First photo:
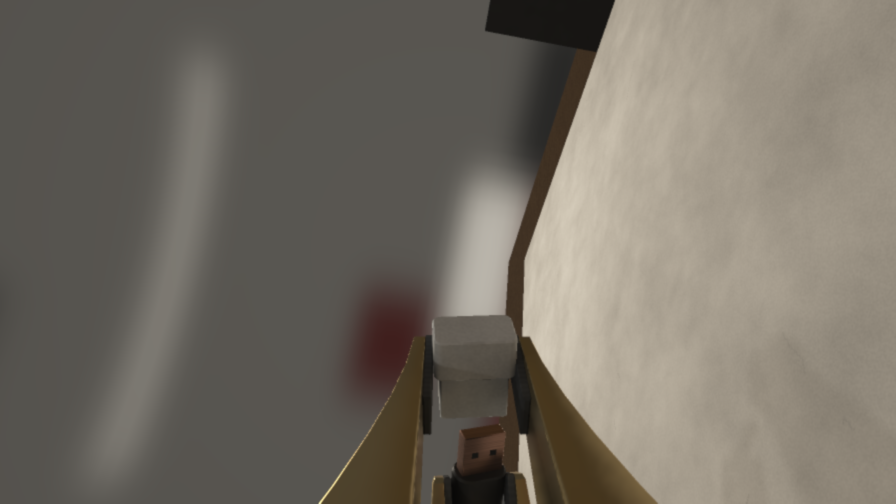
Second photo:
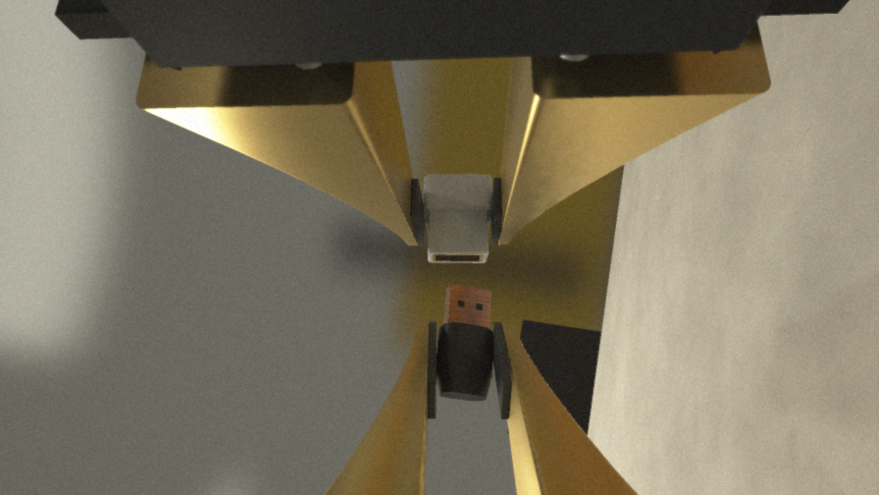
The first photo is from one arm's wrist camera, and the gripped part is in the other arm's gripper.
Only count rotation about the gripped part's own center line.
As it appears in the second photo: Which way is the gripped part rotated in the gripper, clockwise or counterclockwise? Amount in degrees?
16° clockwise
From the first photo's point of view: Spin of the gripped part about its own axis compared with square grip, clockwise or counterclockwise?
Counterclockwise
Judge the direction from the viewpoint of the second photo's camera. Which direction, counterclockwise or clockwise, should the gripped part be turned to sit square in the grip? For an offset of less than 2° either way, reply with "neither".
Counterclockwise
